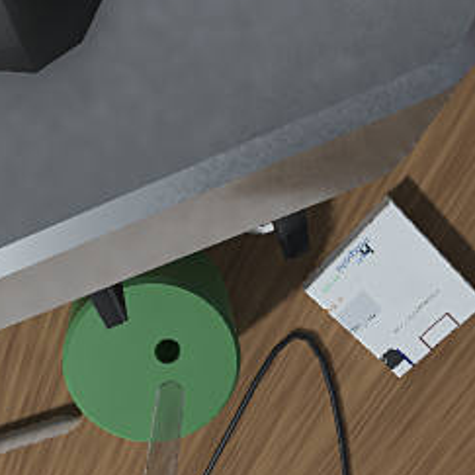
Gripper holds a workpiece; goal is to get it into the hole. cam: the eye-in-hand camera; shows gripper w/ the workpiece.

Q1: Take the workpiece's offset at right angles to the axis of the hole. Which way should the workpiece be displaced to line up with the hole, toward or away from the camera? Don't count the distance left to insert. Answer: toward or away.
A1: away
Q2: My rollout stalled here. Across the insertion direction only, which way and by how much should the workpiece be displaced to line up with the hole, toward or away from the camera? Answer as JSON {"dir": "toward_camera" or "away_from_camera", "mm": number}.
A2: {"dir": "away_from_camera", "mm": 5}
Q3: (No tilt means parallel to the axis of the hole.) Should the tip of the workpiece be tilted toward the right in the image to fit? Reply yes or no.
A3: no
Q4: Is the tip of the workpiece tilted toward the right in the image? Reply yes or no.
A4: yes
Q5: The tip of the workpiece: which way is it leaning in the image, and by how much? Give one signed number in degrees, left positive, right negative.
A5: -5°
